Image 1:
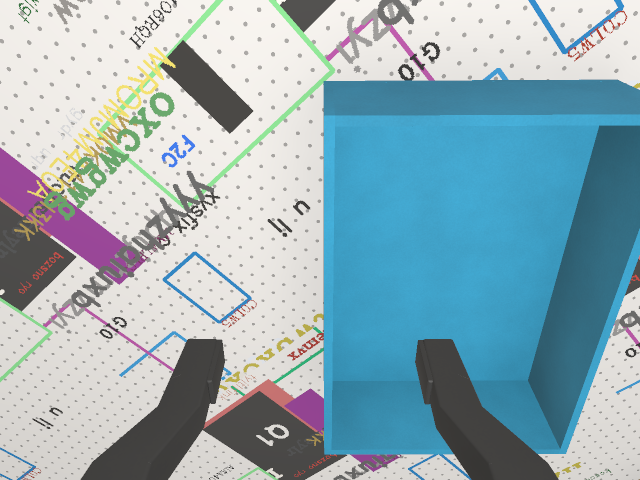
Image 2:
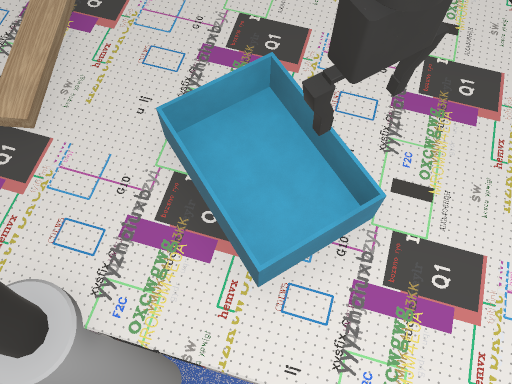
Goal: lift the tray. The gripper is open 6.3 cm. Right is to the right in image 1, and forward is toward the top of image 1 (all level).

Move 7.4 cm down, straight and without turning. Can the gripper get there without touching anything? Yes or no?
Yes

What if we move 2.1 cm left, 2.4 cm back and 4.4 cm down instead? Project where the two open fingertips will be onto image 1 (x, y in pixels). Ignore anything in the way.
(196, 321) and (344, 321)

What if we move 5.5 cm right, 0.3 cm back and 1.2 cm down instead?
(387, 331) and (567, 332)

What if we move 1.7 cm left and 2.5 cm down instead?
(187, 304) and (358, 304)

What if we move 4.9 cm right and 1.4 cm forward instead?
(376, 317) and (577, 318)
